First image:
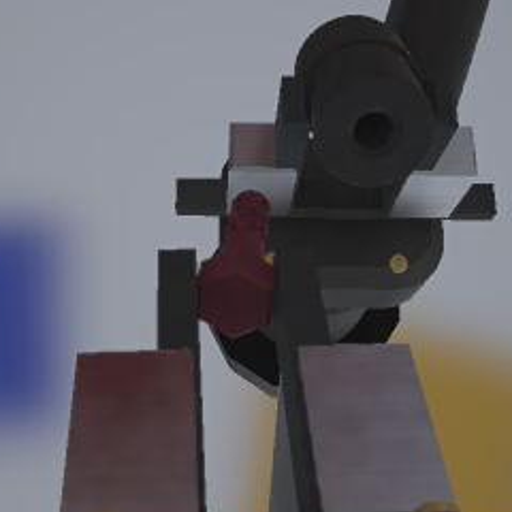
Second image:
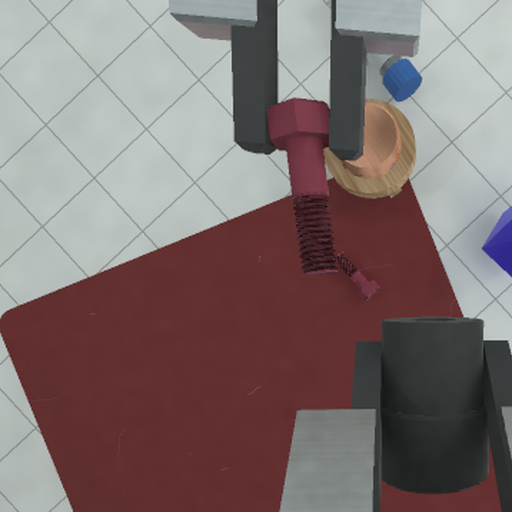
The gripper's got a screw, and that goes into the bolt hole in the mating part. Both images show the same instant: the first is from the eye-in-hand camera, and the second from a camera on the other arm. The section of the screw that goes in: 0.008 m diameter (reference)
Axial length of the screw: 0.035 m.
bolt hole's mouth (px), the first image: [374, 133]
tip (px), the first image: [251, 206]
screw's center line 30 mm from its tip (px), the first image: [236, 288]
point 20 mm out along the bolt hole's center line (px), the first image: [392, 178]
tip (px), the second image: [320, 274]
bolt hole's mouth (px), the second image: [432, 319]
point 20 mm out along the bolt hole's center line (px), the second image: [432, 236]
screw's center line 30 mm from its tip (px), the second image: [303, 133]
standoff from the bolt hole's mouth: 10.6 mm
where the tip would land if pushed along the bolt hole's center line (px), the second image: [321, 323]
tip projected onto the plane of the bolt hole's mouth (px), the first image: [249, 182]
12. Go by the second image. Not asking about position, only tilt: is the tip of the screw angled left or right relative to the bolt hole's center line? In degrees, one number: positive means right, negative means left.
5.9
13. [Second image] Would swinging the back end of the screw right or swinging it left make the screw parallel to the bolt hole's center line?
right
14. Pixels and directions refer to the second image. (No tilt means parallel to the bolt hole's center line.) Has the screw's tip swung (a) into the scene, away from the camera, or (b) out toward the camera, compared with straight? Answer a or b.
b
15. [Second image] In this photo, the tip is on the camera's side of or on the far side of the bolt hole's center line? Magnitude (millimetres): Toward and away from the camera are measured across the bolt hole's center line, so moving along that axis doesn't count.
camera's side, 10.9 mm
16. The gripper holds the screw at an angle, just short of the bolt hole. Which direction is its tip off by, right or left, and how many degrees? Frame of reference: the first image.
Right, 5.3 degrees
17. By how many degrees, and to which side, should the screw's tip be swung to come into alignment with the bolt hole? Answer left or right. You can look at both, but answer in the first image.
5.3 degrees, left
